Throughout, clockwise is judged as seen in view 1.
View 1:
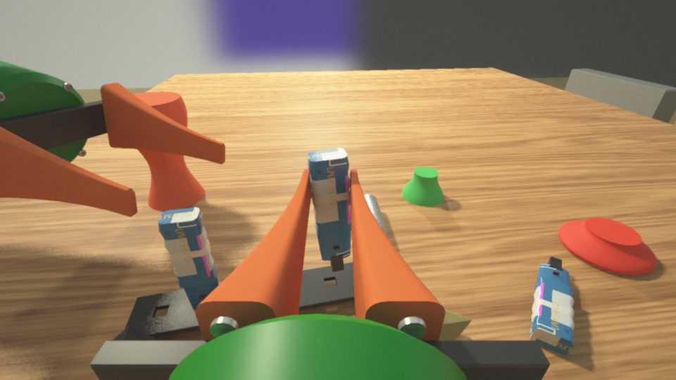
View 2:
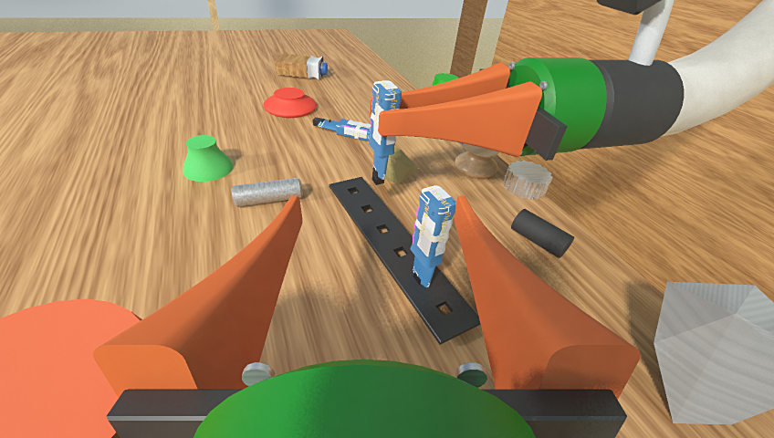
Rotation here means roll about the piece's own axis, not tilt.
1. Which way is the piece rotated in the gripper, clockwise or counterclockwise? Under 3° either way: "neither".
counterclockwise
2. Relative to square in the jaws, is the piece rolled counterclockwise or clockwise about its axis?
counterclockwise
